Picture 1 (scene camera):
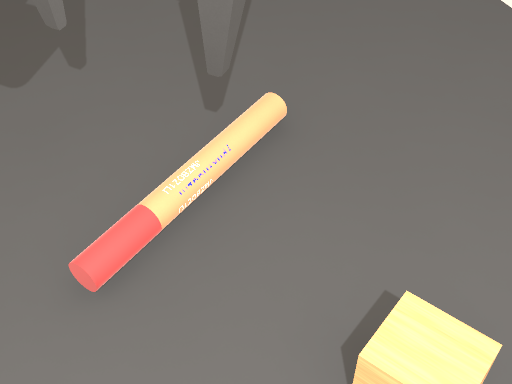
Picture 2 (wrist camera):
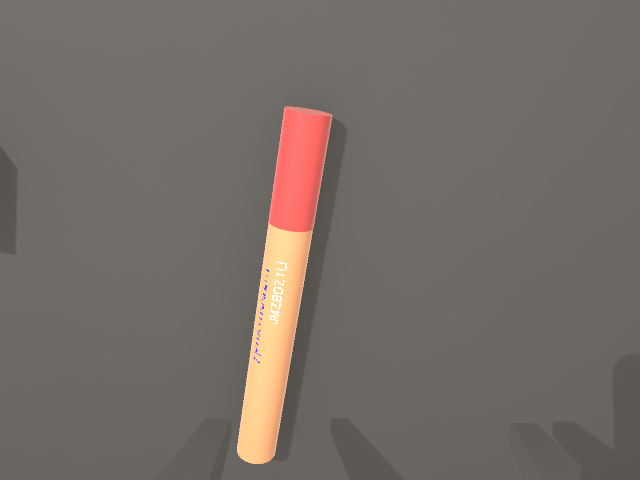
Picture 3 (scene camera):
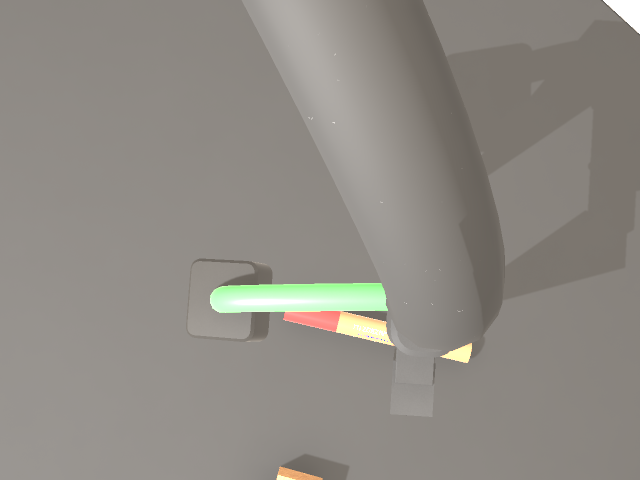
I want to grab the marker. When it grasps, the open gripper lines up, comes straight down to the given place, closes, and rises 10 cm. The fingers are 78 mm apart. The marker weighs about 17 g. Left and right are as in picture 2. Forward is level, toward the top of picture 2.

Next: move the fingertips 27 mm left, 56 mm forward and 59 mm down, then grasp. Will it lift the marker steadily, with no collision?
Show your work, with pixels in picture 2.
Open fingertips: [177, 181] and [398, 182]
Their height above the table: 6 mm
Way in: clear.
The fingers overlap it by 10 mm from their tips.
Width at the pads: 16 mm
Once gripped, the pads press on it about 5° from head-on.
Weight: about 17 g
Center of mass: [279, 298], 45 mm horizontally from the middle of where it's gripped
The pads can hold that.
Answer: Yes

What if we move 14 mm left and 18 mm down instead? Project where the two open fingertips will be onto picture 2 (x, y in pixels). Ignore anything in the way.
[197, 388] and [447, 391]

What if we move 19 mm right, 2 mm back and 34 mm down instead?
[304, 365] and [534, 368]

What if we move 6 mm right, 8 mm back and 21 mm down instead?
[263, 403] and [505, 406]
